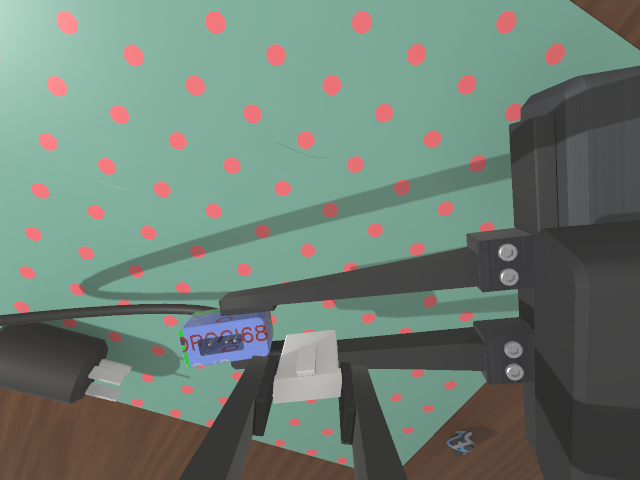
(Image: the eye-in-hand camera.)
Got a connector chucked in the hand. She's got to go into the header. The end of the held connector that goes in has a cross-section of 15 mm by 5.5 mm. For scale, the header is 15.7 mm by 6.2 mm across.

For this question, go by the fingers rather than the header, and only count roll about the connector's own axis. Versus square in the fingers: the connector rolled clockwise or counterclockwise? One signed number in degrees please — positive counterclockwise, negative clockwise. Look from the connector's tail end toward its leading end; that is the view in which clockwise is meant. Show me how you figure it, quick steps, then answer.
Across its leading end, its midline runs from [287, 343] to [336, 337]
Square in the fingers, that would run from [287, 338] to [336, 342]
So it's rolled about 12° counterclockwise
Answer: +12
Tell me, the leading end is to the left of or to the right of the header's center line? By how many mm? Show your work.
Leading end at [311, 340], header at [220, 344]
Gap along the axis ≈ 16.7 mm
Pushed straight in, it lands at [311, 319]
Its miss has a component of 80.6 px right
Scale that way ≈ 2.88 px/mm
Offset = 80.6 / 2.88 = 28.0 mm
Answer: Right, 28.0 mm
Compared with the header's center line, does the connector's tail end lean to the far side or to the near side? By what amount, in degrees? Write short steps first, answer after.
Leading end at [311, 340]
20 mm back along its center line: [308, 373]
If it were straight, that would be at [312, 375]
The difference has a component of 1.0 px to the near side
At about 3.72 px/mm, that's 1.0 / 3.72 = 0.3 mm
Its tail end leans asin(0.3 / 20) = 1° that way, so its leading end points to the far side
Answer: Near side, 1 degree
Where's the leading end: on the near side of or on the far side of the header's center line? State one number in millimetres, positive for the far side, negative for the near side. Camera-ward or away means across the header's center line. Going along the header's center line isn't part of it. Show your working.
Leading end at [311, 340], header at [220, 344]
Gap along the axis ≈ 16.7 mm
Pushed straight in, it lands at [311, 319]
Its miss has a component of 46.5 px to the near side
Scale that way ≈ 2.72 px/mm
Offset = 46.5 / 2.72 = 17.1 mm
Answer: -17.1
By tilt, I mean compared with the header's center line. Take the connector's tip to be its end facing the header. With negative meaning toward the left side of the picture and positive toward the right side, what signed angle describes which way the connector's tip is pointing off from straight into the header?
+3°
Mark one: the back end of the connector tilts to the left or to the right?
left
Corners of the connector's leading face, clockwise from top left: [286, 334], [335, 329], [337, 346], [288, 351]
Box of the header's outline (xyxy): [196, 333, 244, 356]
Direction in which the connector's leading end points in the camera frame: [0.02, -0.14, 0.99]
